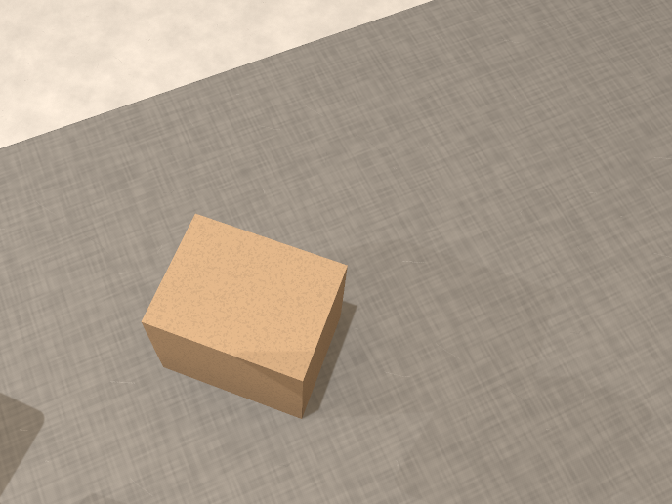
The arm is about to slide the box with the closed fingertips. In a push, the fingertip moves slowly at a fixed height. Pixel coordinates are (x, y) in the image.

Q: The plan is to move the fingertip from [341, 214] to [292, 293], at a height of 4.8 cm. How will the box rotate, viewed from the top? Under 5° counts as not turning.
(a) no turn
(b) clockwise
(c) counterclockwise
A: b
